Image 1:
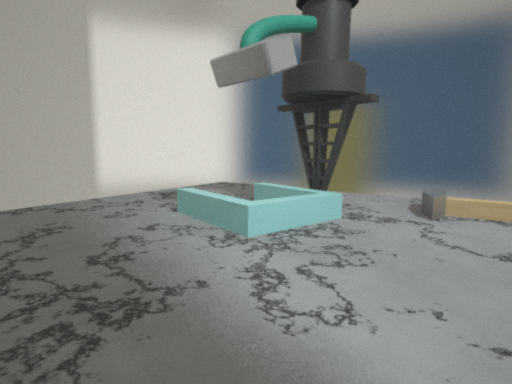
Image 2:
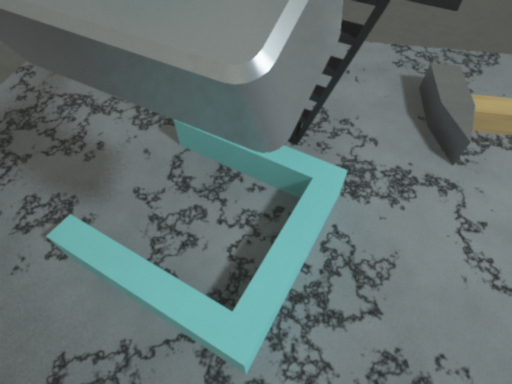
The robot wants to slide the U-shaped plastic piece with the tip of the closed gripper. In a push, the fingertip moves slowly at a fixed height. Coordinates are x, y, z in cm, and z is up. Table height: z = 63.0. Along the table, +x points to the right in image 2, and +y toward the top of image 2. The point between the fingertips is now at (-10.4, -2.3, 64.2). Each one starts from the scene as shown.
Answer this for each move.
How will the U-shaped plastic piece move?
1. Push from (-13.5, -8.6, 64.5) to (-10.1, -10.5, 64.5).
It slides along with almost no turn.
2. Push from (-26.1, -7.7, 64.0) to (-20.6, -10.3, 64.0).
It slides, and turns counterclockwise by about 10° (seen from above).
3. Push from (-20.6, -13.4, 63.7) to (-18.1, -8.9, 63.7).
It slides, and turns clockwise by about 10° (seen from above).
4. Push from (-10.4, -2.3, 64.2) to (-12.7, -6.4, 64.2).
It slides along with almost no turn.
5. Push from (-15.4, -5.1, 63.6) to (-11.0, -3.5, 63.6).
It slides, and turns clockwise by about 15° (seen from above).
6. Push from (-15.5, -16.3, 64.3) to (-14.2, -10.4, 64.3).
It slides along with almost no turn.
